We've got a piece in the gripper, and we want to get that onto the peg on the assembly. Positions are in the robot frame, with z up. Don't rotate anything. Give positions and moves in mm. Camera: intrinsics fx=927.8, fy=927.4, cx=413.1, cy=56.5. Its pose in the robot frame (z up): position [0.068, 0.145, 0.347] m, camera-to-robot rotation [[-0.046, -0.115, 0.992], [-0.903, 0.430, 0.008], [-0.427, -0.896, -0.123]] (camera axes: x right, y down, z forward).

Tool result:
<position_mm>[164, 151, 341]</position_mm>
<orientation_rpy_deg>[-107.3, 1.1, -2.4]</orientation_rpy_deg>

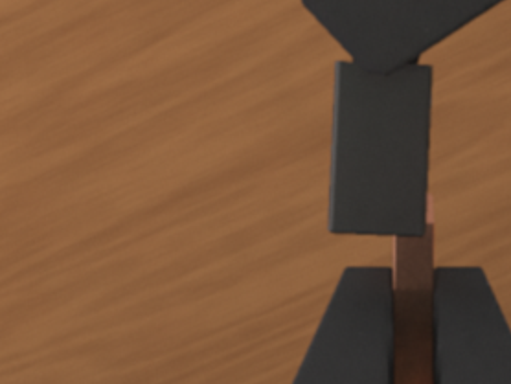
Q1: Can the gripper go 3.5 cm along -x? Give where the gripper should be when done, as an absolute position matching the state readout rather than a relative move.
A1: [129, 151, 341]
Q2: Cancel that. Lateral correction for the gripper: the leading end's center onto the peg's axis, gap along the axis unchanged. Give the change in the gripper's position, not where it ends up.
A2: [9, -4, -2]
